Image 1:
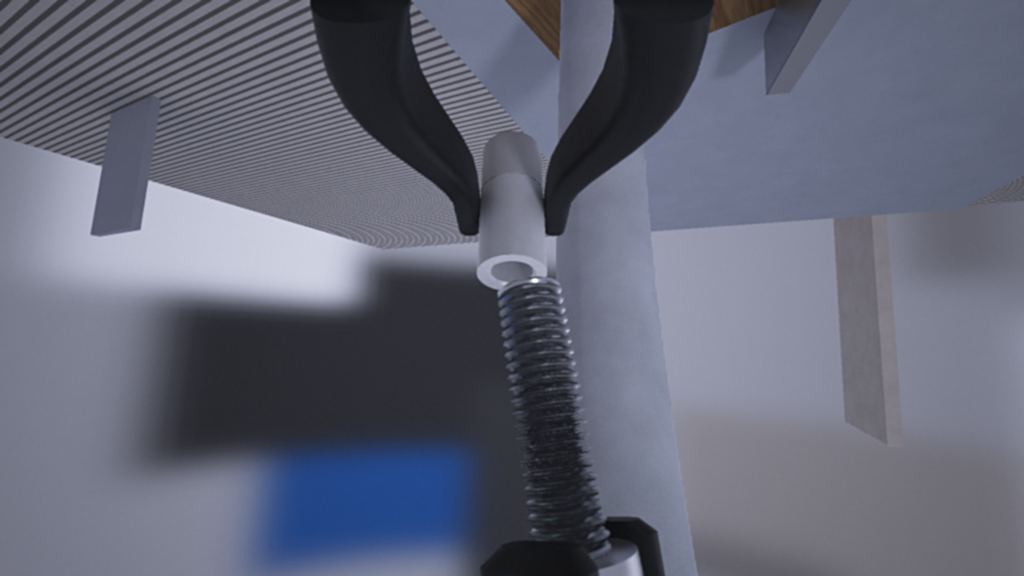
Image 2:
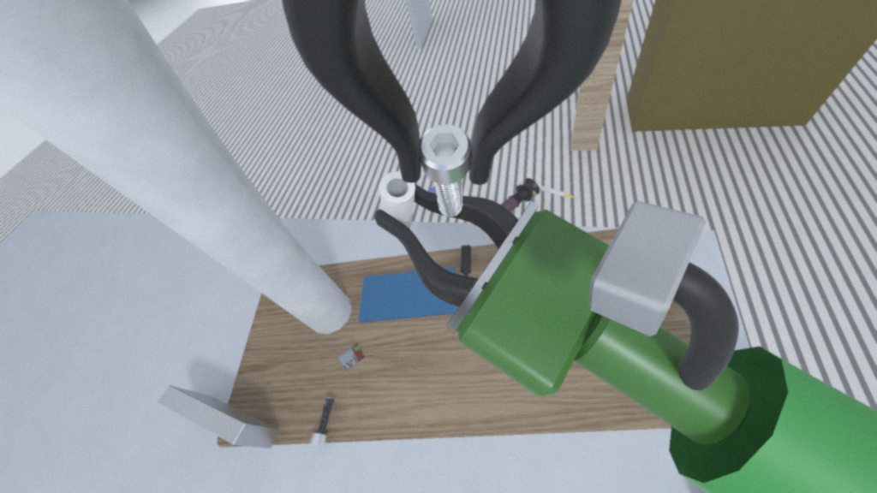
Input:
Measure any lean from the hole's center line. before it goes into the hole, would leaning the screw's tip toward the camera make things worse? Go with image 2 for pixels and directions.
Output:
no
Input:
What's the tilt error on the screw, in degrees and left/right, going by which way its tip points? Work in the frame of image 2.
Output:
10° right
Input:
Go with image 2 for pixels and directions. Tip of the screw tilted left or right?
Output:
Right
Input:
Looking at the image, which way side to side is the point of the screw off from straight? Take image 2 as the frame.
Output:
Right
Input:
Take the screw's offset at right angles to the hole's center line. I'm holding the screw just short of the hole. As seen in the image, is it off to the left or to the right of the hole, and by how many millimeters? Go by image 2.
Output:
To the right, 30 mm
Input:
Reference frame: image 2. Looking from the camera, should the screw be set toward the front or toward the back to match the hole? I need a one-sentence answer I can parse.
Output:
It should be set toward the back.
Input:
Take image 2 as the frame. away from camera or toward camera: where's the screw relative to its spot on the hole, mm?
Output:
toward camera, 20 mm
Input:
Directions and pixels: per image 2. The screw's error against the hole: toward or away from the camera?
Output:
Toward
